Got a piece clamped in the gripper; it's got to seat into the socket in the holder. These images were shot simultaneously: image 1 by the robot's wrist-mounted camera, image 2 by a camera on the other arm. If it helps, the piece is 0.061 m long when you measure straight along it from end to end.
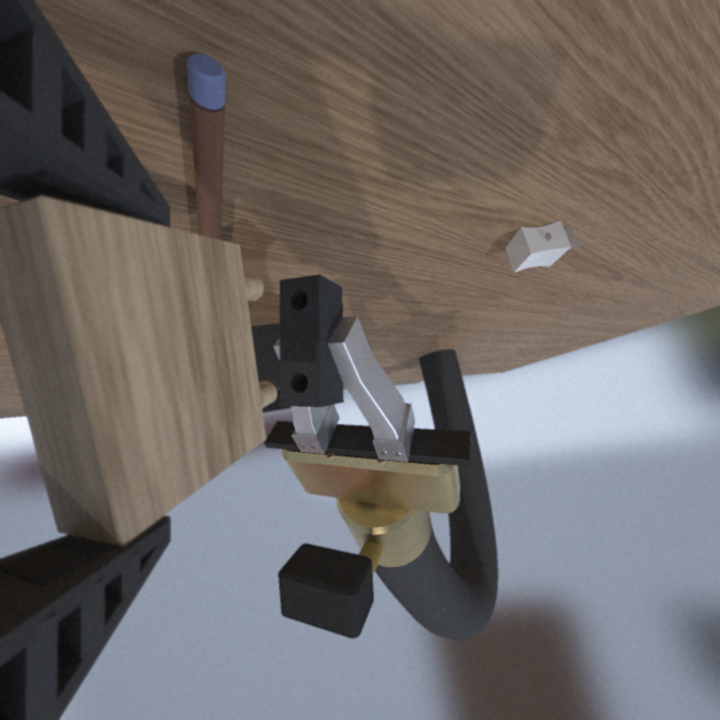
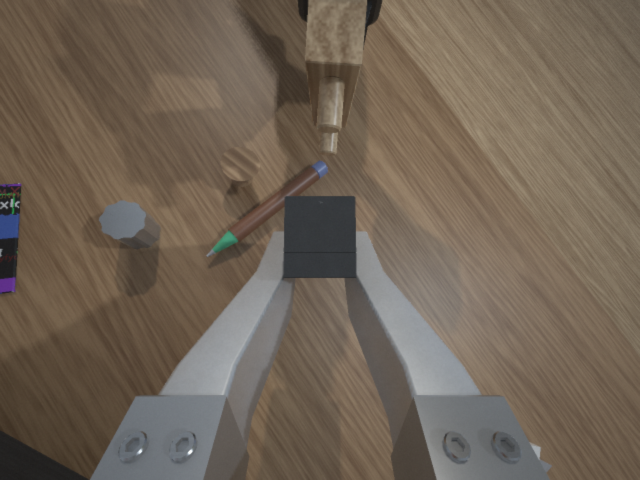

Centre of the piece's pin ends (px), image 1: [261, 341]
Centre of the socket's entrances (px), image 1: [299, 341]
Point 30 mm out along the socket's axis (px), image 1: [252, 333]
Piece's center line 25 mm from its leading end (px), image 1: [207, 353]
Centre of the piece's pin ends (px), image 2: [327, 144]
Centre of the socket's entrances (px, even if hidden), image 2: [319, 216]
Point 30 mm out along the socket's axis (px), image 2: [319, 145]
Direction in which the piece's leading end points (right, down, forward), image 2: [-0.07, 0.99, 0.10]
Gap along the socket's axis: 29.2 mm
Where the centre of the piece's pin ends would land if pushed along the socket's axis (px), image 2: [328, 214]
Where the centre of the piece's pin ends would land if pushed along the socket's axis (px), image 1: [305, 347]
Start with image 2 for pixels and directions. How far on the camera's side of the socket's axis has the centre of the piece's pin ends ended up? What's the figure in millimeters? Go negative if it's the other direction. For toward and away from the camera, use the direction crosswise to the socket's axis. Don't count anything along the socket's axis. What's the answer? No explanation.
2.7
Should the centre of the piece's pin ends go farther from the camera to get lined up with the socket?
Yes
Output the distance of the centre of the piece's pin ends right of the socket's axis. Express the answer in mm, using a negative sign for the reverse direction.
3.3
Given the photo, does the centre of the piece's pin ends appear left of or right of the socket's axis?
Right
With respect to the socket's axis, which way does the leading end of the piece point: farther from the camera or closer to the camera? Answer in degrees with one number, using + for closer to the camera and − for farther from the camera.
-13
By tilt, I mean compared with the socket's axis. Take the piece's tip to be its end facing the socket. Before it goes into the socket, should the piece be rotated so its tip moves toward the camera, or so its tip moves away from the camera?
It should be rotated so its tip moves toward the camera.
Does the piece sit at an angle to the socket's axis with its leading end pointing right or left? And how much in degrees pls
4° left
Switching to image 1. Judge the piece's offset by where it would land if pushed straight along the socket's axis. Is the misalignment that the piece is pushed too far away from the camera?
No
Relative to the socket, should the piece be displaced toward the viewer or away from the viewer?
Away from the viewer
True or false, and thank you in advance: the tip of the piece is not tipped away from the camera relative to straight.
False
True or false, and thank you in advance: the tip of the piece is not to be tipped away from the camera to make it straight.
True
